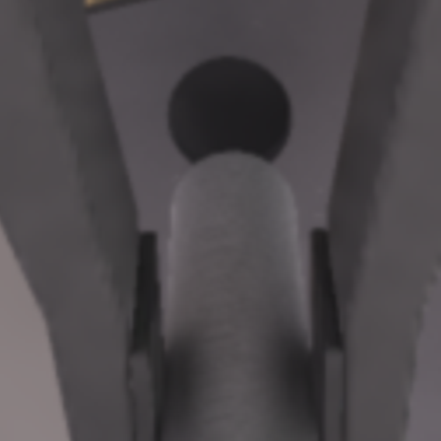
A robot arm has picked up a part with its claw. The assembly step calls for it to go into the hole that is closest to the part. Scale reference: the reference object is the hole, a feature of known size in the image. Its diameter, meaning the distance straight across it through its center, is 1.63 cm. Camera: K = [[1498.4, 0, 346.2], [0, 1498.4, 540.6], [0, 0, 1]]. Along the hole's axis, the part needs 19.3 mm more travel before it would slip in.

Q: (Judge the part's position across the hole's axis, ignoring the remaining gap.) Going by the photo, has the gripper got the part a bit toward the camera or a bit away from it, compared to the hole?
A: A bit away from the camera, 4 mm.
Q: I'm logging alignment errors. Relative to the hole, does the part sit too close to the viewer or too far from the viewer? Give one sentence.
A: It sits too far from the viewer.
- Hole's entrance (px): (230, 118)
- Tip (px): (233, 210)
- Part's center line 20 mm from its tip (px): (235, 289)
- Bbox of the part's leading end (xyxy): [172, 153, 294, 265]
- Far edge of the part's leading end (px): (235, 265)
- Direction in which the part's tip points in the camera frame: [-0.07, -0.61, 0.79]
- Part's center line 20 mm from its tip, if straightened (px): (235, 289)
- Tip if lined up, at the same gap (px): (231, 180)
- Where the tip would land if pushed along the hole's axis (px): (231, 146)
